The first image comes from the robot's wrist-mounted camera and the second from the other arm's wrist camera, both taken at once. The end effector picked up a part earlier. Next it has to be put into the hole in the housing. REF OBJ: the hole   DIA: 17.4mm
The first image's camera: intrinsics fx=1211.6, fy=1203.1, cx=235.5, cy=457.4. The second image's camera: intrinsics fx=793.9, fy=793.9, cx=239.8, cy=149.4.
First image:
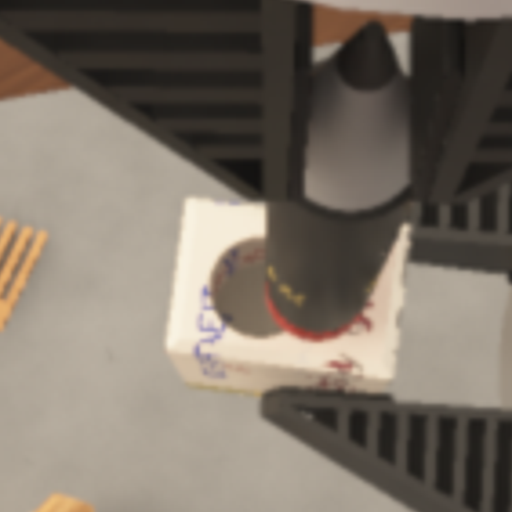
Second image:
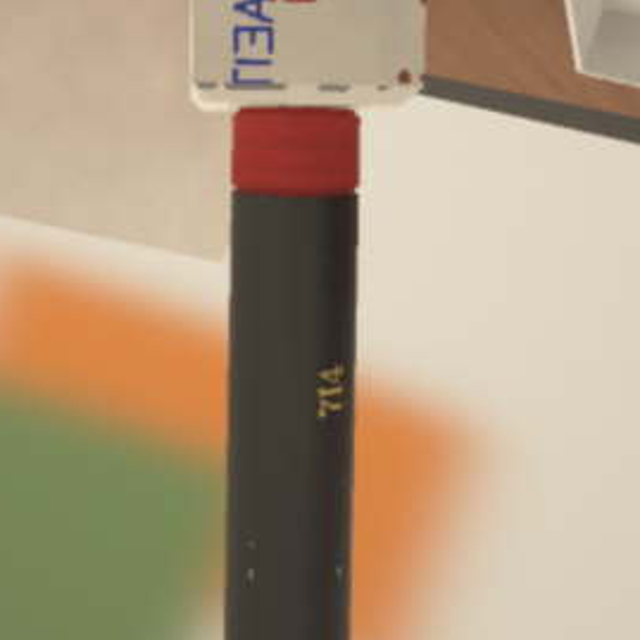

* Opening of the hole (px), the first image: [260, 287]
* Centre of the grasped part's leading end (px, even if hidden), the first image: [316, 292]
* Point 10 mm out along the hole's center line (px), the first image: [260, 275]
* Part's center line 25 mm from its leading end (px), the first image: [323, 261]
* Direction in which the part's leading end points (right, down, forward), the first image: [0.03, 0.05, 1.00]
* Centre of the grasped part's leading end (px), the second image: [296, 108]
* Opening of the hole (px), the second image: [288, 109]
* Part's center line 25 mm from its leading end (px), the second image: [292, 298]
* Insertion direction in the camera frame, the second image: [0.02, -1.00, -0.02]
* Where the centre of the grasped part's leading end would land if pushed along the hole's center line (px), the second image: [296, 107]
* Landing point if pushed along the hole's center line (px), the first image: [316, 293]
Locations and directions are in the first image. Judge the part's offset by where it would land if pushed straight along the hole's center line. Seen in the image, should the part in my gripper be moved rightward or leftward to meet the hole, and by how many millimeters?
Leftward, 9 mm
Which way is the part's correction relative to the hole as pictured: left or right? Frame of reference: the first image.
Left
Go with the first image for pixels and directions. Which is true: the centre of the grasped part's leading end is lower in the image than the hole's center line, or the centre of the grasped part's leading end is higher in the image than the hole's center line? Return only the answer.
Lower
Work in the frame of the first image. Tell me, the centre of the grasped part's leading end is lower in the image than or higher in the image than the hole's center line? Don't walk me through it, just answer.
Lower
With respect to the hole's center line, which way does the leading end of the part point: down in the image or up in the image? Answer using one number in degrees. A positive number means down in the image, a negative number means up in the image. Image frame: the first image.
0
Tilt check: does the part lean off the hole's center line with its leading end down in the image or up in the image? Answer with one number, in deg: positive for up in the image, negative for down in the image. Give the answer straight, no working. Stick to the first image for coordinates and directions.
0
